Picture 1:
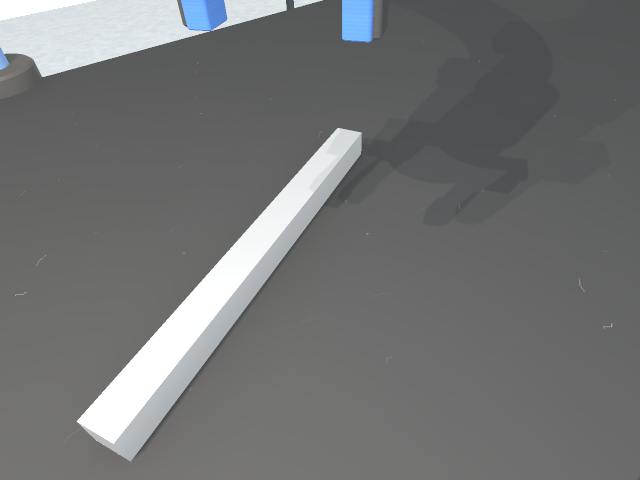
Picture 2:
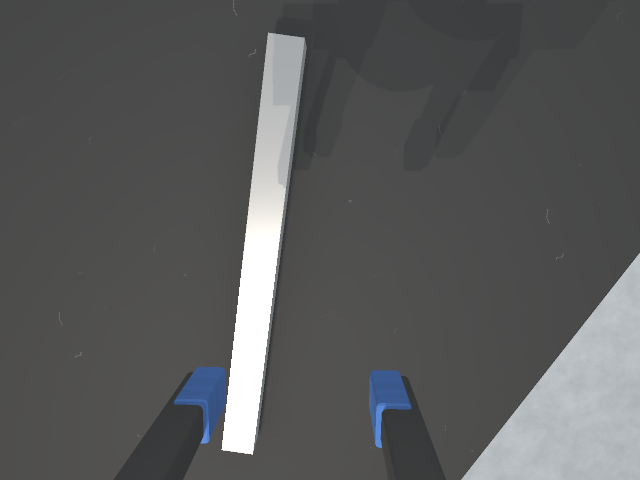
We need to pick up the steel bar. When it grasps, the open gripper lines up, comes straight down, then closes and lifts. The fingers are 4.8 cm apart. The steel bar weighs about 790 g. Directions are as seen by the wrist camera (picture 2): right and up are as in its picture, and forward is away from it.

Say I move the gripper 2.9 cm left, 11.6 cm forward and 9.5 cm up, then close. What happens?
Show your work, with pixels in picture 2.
Open fingertips: (219, 163) and (299, 164)
Their height above the table: 0.9 cm
Way in: clear.
The fingers overlap it by 1.0 cm from their tips.
Width at the pads: 2.1 cm
Once gripped, the pads press on it about 5° from head-on.
Weight: about 790 g
Center of mass: (262, 257), 5.8 cm horizontally from the middle of where it's gripped
That's more twist than the pads can resist.
Answer: It swings in the fingers, since they grip too far from its center of mass.

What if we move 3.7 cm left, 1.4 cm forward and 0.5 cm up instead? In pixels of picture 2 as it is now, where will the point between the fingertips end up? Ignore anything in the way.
(198, 361)

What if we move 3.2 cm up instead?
(297, 291)
